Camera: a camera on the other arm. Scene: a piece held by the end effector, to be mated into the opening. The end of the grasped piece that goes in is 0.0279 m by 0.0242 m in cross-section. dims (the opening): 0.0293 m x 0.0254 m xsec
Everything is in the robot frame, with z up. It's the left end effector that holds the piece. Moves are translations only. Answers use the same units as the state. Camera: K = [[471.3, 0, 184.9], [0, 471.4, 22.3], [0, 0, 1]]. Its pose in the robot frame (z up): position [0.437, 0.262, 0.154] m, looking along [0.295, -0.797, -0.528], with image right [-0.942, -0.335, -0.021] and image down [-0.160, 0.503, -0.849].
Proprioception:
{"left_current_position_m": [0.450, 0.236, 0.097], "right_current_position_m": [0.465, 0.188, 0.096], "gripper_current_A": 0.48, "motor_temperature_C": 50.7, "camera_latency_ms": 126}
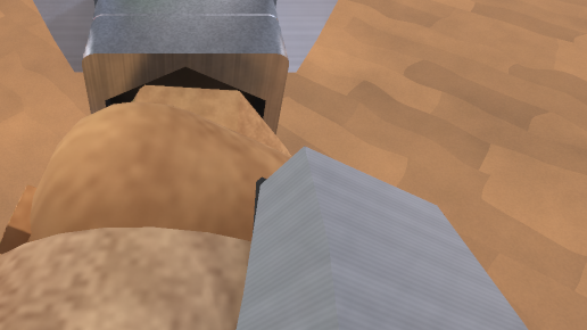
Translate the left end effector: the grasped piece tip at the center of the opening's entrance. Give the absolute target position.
[0.454, 0.232, 0.094]
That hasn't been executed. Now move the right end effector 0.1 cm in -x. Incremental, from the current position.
[-0.001, 0.000, 0.000]
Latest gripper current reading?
0.48 A
